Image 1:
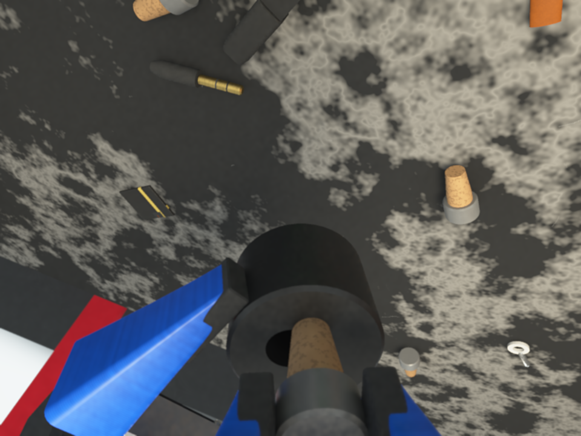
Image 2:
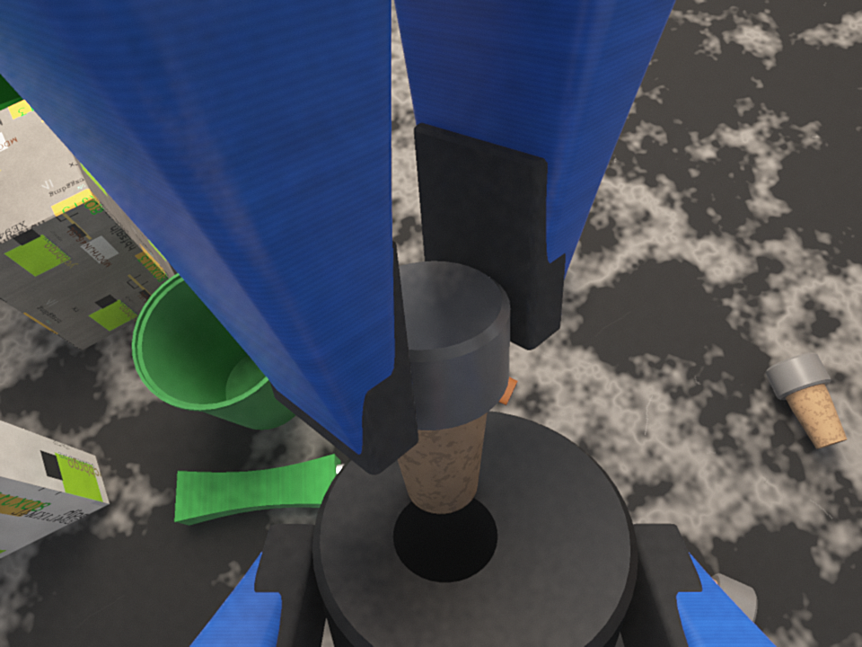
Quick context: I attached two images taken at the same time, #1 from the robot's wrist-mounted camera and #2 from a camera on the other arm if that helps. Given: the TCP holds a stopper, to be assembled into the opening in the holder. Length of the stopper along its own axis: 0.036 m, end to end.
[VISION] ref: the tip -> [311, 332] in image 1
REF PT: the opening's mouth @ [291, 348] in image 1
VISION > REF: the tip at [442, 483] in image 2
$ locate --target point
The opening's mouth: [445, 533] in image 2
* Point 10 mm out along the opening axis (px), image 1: [292, 375]
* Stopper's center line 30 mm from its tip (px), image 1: [319, 420]
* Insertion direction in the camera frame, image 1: [-0.05, -0.49, 0.87]
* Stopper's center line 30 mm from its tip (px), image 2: [429, 339]
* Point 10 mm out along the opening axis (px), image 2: [444, 492]
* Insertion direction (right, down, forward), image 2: [0.02, 0.78, 0.63]
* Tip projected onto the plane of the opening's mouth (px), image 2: [442, 485]
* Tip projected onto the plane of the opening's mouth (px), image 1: [310, 331]

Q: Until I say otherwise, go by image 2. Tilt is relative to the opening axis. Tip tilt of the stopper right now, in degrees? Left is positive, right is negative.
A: -2°

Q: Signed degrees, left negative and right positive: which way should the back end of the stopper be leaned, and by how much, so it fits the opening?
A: +2°

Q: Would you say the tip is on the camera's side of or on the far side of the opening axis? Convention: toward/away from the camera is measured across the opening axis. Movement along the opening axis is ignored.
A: Far side

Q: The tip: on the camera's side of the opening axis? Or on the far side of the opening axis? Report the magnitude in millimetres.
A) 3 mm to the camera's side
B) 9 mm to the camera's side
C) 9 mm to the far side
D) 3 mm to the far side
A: C

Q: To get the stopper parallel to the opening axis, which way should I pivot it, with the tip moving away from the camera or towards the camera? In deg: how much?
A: Away, 1°
